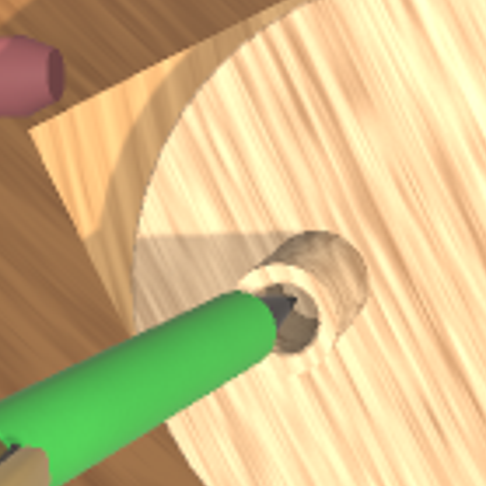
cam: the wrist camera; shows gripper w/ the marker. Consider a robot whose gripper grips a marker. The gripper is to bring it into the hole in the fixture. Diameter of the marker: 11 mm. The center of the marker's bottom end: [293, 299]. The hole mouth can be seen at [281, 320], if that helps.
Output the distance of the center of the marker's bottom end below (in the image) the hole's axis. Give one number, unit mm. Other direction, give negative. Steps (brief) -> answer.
Leading end at [293, 299], hole at [281, 320]
Gap along the axis ≈ 2.1 mm
Pushed straight in, it lands at [296, 296]
Its miss has a component of 23.9 px toward the top of the picture
Scale that way ≈ 6.28 px/mm
Offset = 23.9 / 6.28 = 3.8 mm
=> -3.8
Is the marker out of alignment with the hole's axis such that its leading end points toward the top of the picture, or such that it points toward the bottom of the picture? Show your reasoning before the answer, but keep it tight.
Leading end at [293, 299]
50 mm back along its center line: [174, 364]
If it were straight, that would be at [207, 388]
The difference has a component of 21.8 px toward the top of the picture
At about 7.6 px/mm, that's 21.8 / 7.6 = 2.9 mm
Its rear end leans asin(2.9 / 50) = 3° that way, so its leading end points toward the bottom of the picture
=> Down
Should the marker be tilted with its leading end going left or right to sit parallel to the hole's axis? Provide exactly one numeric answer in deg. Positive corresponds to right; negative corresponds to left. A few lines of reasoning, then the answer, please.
Leading end at [293, 299]
50 mm back along its center line: [174, 364]
If it were straight, that would be at [207, 388]
The difference has a component of 32.9 px left
At about 7.52 px/mm, that's 32.9 / 7.52 = 4.4 mm
Its rear end leans asin(4.4 / 50) = 5° that way, so its leading end points right
=> -5
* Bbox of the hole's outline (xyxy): [245, 284, 317, 355]
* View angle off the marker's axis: 20°
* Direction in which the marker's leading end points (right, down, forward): [0.15, -0.10, 0.98]
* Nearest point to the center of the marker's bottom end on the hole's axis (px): [278, 323]
